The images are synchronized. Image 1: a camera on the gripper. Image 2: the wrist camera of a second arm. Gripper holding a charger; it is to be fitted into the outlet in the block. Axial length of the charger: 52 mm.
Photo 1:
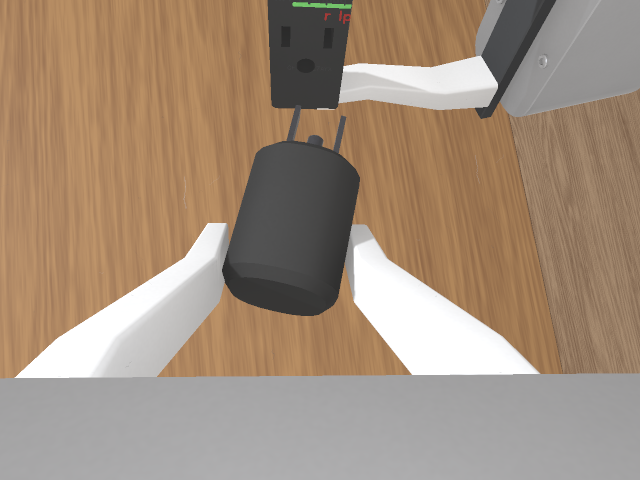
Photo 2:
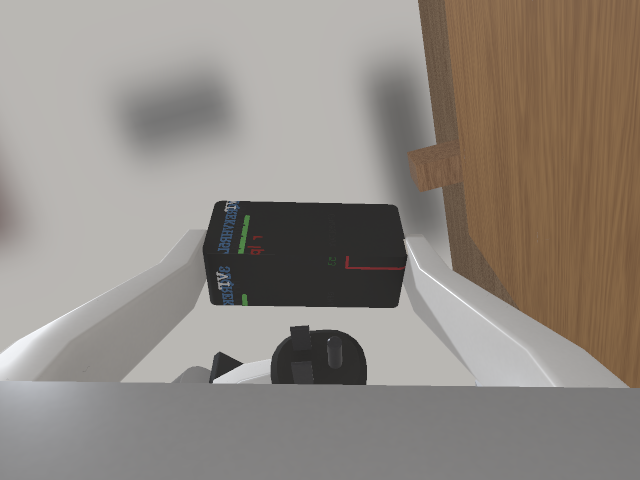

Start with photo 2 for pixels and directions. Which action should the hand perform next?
Swing the charger's back end 4° left and 12° to the near side, pivoting on its leading end. Turn it 3° counterclockwise, as seen from its back end. Move the charger 3.9 mm left and 3.3 mm to the far side. Then slide it straight in.
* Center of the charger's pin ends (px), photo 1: [318, 127]
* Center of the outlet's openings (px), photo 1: [306, 51]
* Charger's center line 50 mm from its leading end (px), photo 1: [279, 290]
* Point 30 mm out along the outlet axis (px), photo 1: [307, 129]
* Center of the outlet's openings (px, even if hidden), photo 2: [305, 276]
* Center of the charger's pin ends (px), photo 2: [316, 343]
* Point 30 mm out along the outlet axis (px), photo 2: [304, 343]
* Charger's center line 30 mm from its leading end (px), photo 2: [319, 381]
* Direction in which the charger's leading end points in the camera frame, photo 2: [-0.04, -0.63, -0.77]
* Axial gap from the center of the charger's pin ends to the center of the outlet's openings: 26.0 mm
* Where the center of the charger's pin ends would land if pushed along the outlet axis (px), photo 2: [318, 284]
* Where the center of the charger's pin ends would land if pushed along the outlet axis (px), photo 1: [316, 61]

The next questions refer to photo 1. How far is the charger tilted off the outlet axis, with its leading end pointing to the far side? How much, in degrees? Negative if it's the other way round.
-3

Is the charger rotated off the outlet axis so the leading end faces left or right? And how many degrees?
Right, 12°
